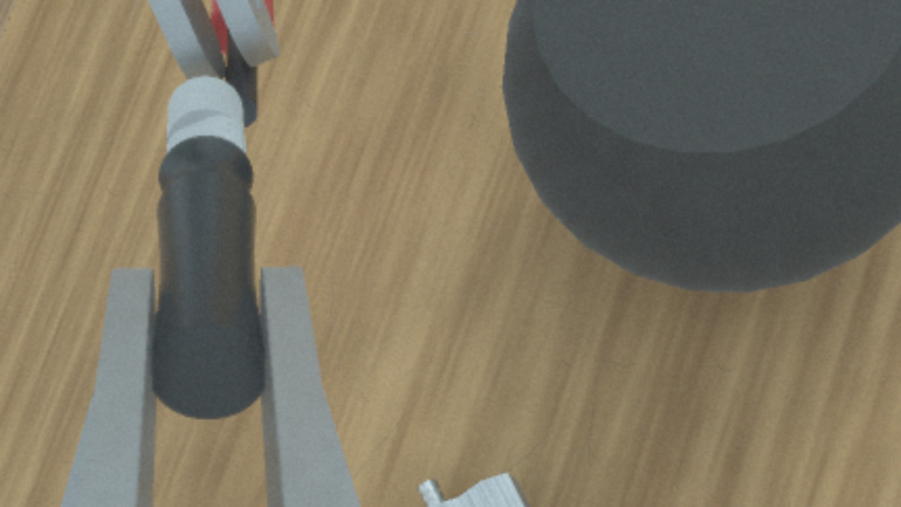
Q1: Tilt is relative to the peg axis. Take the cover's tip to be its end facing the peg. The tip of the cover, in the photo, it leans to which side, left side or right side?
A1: left
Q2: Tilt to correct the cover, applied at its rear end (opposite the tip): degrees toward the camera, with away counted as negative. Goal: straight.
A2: 2°
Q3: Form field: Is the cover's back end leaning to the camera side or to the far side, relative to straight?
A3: The back end leans 2° to the far side.
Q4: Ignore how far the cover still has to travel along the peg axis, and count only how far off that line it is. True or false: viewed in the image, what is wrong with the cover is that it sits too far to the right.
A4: False
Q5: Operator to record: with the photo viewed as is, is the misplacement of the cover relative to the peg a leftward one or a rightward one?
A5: Leftward
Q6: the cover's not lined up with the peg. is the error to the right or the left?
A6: to the left
